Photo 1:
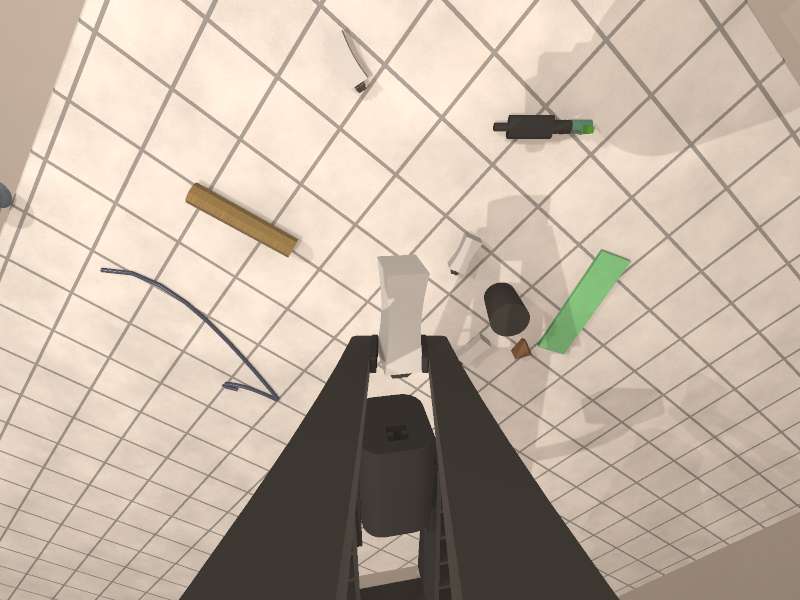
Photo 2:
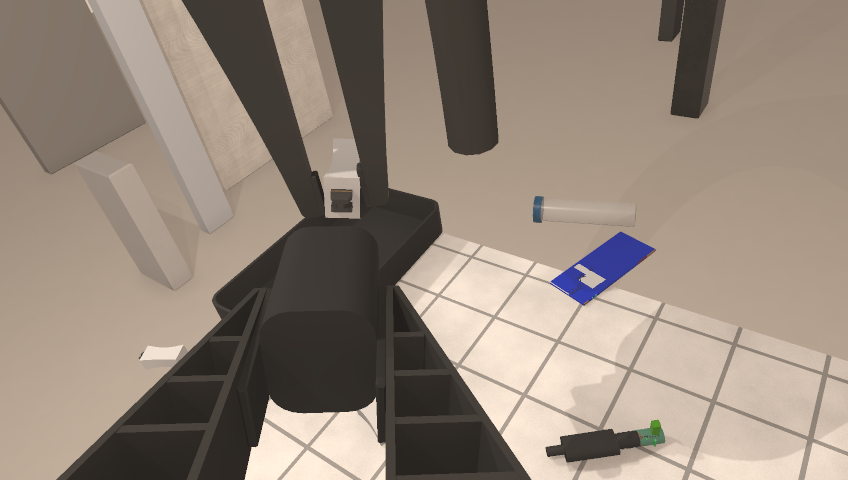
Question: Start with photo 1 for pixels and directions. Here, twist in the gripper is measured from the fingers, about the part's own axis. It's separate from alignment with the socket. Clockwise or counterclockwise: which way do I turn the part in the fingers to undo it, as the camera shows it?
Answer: clockwise
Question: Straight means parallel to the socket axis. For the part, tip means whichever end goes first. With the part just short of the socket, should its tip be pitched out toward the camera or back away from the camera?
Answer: Out toward the camera
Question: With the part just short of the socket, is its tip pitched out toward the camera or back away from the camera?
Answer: Back away from the camera
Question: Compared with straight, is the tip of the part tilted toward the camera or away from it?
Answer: The tip is tilted 2° away from the camera.
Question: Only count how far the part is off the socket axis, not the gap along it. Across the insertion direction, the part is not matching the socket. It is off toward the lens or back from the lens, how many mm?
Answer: Toward the lens, 2 mm.
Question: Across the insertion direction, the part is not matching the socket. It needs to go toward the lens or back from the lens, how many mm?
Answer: Back from the lens, 2 mm.
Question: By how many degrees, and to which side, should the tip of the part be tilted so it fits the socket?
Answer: 2° to the right
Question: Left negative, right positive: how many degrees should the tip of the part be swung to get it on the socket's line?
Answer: 2°
